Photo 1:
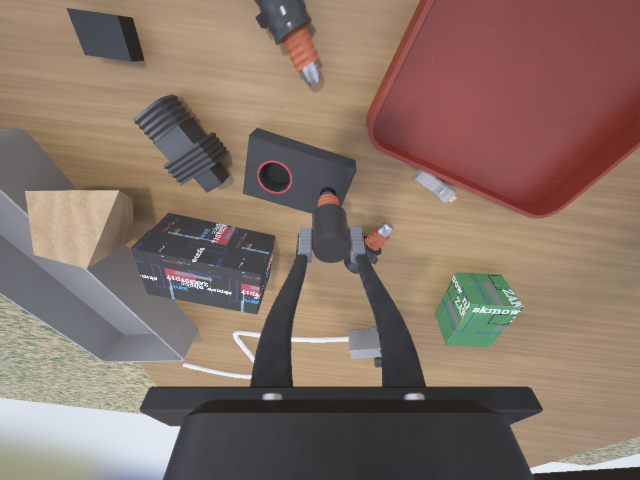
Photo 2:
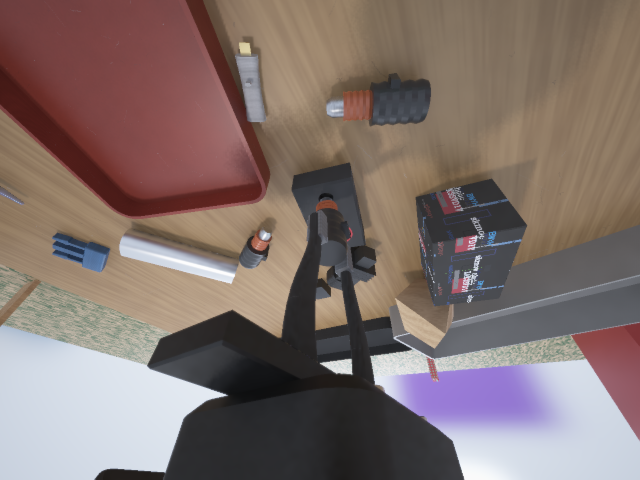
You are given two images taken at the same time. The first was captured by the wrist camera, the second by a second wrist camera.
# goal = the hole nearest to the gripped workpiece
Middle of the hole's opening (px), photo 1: (328, 194)
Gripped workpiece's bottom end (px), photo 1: (327, 195)
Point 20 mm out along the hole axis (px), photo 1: (326, 210)
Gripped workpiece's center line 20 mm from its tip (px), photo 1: (329, 215)
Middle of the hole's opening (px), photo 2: (326, 199)
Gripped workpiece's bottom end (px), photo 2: (326, 201)
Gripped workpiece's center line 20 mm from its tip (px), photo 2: (327, 220)
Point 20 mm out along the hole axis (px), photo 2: (325, 220)
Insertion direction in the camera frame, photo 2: [0.03, -0.75, 0.66]
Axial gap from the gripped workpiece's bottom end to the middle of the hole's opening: 2.1 mm
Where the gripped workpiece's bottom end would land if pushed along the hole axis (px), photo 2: (326, 199)
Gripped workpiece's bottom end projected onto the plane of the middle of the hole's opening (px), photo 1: (327, 194)
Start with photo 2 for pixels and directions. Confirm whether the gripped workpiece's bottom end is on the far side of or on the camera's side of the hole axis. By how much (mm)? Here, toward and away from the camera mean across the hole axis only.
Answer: 0.2 mm to the far side
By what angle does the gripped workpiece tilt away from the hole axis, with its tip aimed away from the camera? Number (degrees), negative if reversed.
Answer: +7
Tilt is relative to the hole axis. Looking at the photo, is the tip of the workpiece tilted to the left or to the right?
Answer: To the left.
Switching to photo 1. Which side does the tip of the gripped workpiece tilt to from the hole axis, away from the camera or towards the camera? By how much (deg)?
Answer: 5° towards
